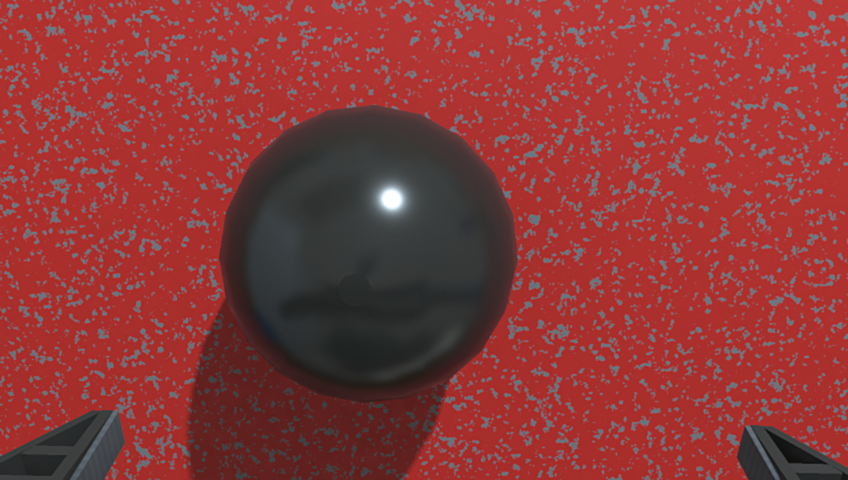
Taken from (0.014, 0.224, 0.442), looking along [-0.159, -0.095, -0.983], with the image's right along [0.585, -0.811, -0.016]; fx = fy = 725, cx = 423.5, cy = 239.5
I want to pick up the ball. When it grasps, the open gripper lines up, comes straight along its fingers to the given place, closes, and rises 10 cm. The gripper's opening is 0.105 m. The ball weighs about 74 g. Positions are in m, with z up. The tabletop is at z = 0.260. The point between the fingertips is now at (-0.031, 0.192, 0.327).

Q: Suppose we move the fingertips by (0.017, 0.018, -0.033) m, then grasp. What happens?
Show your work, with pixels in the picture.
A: Open fingertips: (159, 247) and (662, 257)
Their height above the table: 0.034 m
Way in: clear.
The fingers overlap it by 0.028 m from their tips.
Width at the pads: 0.061 m
Once gripped, the pads press on it about 10° from head-on.
Weight: about 74 g
Center of mass: (370, 253)
The pads can hold that.
Answer: It's held firmly, and lifts cleanly.

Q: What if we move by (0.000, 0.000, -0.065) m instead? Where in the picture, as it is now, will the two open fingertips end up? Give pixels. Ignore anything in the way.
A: (229, 316) and (635, 325)

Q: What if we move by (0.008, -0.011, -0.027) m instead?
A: (244, 370) and (755, 381)
